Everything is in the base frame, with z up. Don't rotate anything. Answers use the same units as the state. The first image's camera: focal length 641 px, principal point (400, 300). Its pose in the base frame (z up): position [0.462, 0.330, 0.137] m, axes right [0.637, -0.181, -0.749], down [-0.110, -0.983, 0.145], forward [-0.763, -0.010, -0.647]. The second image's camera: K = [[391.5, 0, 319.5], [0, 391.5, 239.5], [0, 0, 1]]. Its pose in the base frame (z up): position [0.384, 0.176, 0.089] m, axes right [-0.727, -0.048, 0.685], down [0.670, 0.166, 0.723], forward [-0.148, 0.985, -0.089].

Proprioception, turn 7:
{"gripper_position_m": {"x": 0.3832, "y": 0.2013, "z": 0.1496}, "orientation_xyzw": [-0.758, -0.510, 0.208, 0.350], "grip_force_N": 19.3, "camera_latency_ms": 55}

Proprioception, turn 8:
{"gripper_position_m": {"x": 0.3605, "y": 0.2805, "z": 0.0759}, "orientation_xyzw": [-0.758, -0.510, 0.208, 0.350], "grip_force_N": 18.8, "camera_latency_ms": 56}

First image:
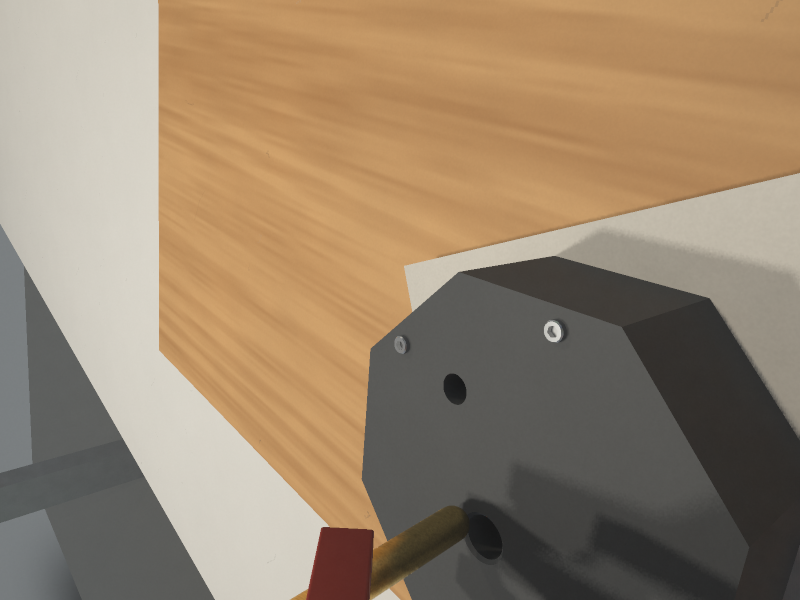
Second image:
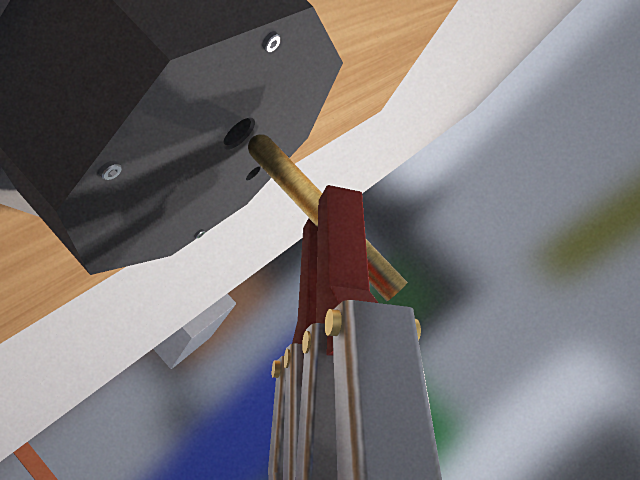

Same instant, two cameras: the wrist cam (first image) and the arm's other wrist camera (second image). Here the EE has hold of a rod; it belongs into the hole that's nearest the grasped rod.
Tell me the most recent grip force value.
18.8 N
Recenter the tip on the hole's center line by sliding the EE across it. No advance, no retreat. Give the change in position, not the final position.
{"x": 0.0028, "y": -0.0048, "z": 0.0000}
